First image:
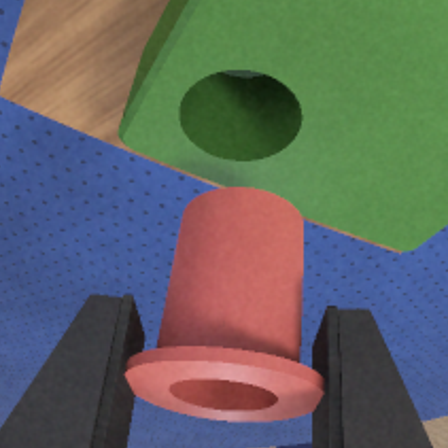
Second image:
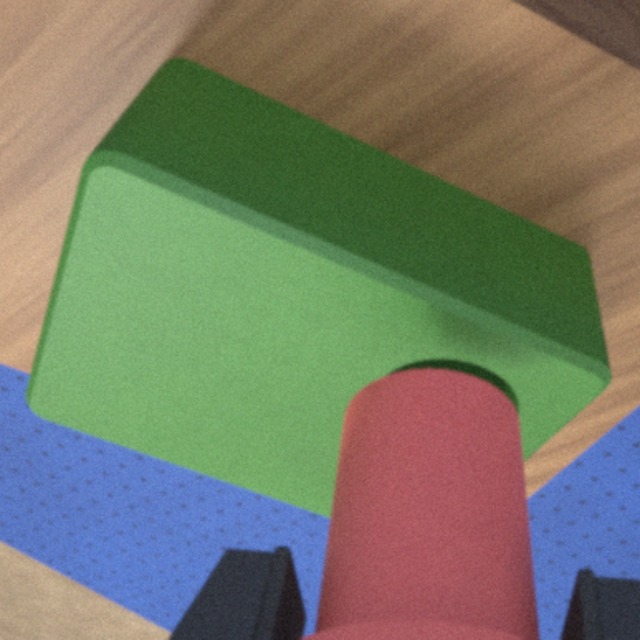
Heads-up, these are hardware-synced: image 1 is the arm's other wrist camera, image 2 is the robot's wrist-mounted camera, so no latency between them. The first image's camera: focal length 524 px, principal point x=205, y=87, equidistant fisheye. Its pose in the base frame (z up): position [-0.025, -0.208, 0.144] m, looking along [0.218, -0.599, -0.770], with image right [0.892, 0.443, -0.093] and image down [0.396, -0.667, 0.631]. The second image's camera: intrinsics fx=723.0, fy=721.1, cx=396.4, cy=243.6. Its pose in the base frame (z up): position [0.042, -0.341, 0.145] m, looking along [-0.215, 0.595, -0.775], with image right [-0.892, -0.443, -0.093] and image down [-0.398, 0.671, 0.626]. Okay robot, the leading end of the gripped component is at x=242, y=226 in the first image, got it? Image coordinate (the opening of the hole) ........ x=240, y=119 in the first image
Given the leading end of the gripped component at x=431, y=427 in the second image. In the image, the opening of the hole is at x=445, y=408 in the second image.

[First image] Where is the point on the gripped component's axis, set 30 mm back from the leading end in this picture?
x=224, y=388

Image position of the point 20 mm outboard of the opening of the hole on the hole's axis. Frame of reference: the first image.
x=234, y=209

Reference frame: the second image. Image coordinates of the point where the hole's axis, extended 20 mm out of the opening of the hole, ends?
x=438, y=534

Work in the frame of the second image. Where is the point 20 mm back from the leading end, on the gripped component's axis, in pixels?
x=427, y=590

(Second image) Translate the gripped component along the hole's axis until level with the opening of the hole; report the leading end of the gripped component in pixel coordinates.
x=437, y=346

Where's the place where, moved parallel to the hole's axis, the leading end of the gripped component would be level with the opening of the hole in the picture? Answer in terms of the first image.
x=245, y=169

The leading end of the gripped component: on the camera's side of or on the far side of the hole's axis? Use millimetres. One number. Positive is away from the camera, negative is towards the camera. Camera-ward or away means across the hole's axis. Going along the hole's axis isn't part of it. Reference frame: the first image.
13

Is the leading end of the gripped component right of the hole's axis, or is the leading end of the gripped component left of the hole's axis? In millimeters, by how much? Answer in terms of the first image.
right, 2 mm

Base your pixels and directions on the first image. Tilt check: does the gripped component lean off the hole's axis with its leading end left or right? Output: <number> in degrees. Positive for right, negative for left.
2

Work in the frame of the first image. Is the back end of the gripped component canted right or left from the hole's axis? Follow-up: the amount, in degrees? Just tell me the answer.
left, 2°
